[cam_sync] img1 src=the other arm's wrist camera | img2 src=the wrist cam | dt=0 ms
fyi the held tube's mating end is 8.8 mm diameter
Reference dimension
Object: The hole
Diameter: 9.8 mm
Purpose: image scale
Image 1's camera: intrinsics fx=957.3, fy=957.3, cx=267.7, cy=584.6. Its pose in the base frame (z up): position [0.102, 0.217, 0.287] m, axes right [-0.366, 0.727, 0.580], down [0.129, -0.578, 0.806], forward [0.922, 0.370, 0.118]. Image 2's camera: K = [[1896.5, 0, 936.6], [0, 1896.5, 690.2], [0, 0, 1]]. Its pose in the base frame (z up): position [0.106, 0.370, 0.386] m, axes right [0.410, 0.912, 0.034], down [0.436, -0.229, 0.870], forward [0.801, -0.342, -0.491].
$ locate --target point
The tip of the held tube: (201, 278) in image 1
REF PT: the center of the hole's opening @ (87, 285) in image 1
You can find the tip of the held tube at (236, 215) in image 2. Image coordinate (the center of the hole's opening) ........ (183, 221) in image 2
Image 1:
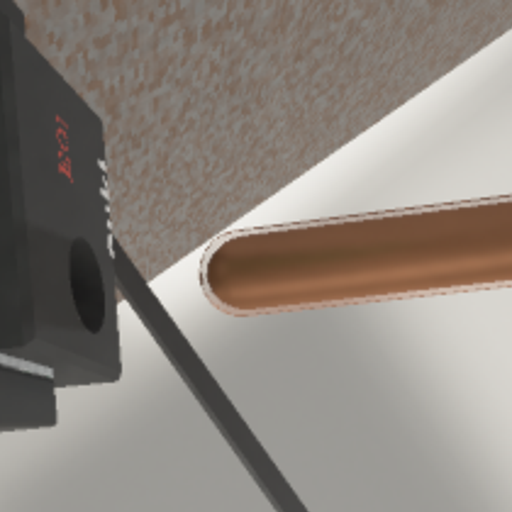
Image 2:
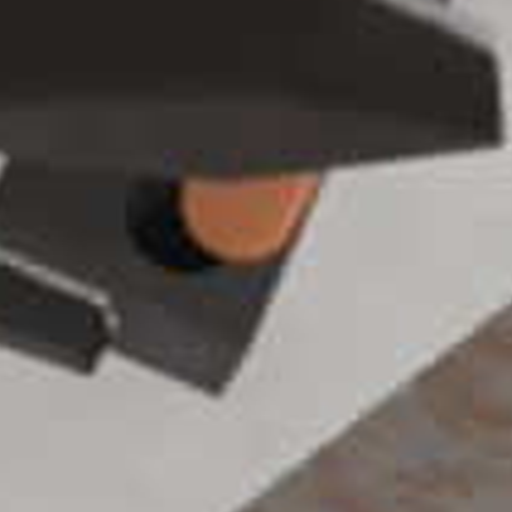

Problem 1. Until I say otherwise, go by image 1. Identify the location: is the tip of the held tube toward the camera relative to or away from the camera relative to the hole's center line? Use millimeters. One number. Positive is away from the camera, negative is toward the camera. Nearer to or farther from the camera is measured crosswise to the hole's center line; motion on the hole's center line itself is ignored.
+3.9
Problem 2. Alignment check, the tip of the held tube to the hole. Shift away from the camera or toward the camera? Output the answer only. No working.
toward
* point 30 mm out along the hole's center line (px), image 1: (375, 250)
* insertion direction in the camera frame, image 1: [-0.98, 0.05, 0.19]
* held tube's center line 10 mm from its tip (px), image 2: (244, 193)
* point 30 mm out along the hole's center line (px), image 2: (199, 150)
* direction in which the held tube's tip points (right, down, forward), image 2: [-0.41, -0.05, 0.91]
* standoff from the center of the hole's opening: 11.2 mm
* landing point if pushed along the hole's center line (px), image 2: (228, 237)
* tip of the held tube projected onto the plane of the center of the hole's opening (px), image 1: (101, 290)
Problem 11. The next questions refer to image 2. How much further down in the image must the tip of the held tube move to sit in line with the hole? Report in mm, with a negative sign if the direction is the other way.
-1.2
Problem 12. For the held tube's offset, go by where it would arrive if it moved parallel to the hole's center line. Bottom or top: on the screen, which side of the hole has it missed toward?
bottom
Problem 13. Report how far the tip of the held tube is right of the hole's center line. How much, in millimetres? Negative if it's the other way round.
+3.8
